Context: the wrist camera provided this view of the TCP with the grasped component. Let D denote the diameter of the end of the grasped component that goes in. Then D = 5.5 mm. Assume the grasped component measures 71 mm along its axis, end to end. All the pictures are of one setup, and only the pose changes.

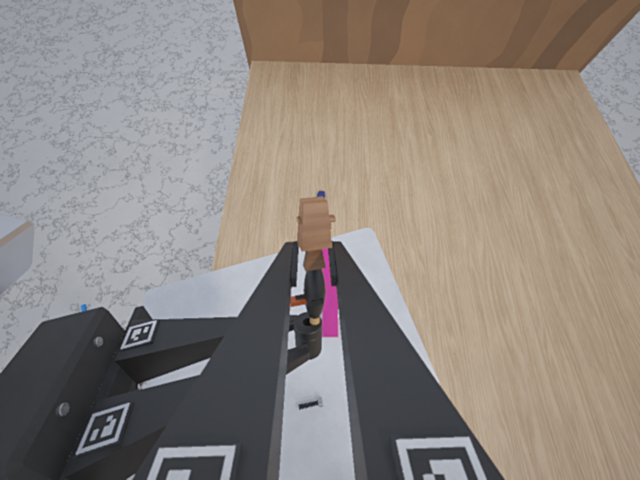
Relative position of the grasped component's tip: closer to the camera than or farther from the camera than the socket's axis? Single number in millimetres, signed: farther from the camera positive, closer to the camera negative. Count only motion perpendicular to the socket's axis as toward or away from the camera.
0.0
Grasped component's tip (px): (314, 321)
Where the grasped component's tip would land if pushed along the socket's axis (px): (314, 321)
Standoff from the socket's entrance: 0.4 mm

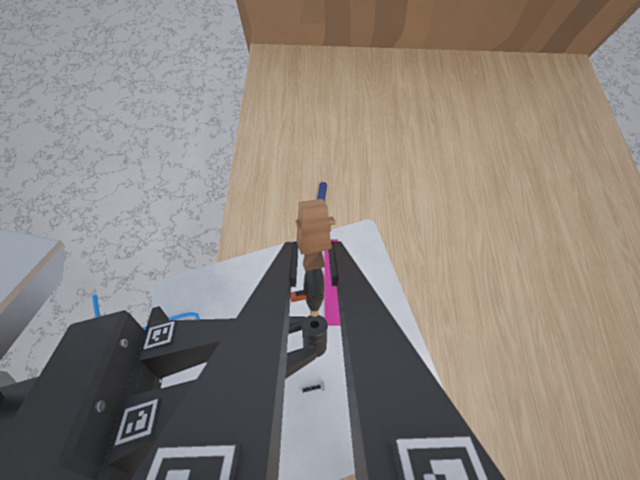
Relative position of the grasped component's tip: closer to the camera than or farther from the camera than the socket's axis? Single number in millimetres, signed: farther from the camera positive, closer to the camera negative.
0.0
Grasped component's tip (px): (314, 312)
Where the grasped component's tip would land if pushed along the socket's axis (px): (314, 324)
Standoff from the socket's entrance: 11.1 mm

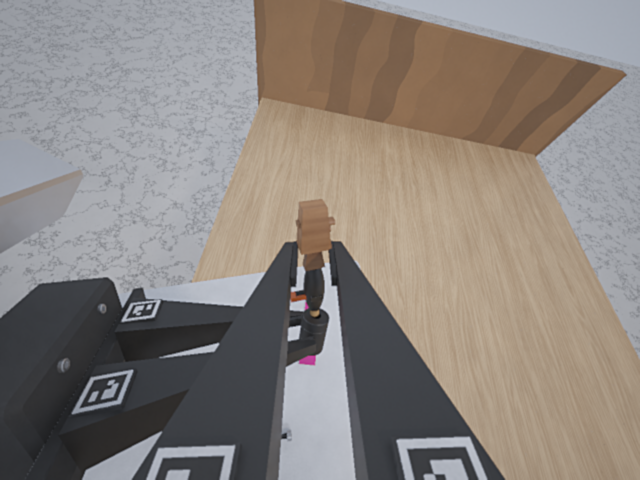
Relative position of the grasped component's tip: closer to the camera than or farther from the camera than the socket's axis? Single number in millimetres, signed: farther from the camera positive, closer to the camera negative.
1.1
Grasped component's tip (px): (314, 312)
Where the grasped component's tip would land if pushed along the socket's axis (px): (314, 313)
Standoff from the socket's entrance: 0.9 mm

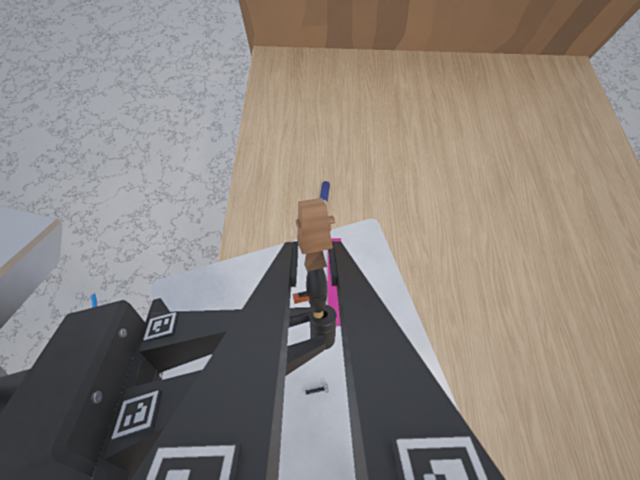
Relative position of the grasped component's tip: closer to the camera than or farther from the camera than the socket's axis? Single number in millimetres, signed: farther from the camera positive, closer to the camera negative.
-0.4
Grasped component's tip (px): (318, 314)
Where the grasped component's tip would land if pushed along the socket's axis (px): (318, 314)
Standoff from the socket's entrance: 0.2 mm

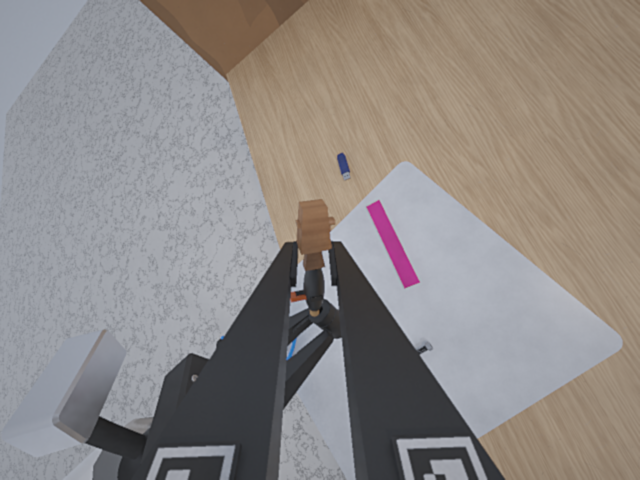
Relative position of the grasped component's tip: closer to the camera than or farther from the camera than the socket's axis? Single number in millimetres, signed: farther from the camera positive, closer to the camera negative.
-3.4
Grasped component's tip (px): (314, 312)
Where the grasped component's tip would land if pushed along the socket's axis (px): (318, 316)
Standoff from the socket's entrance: 4.6 mm

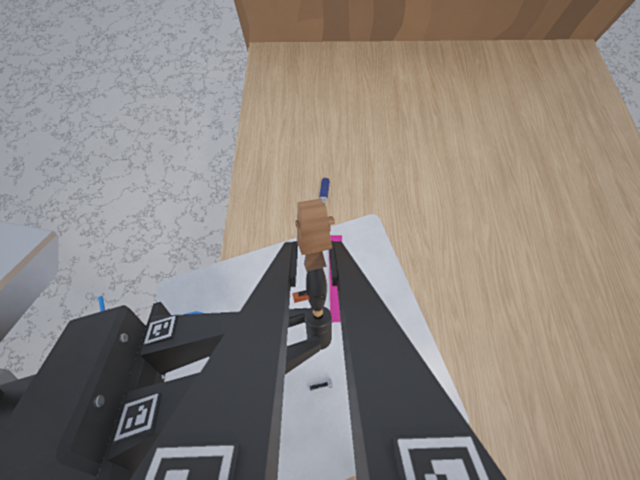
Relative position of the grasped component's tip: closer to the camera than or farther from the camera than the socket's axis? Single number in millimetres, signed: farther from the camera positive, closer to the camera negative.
0.0
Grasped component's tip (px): (317, 312)
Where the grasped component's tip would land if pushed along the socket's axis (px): (318, 315)
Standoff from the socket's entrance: 2.4 mm
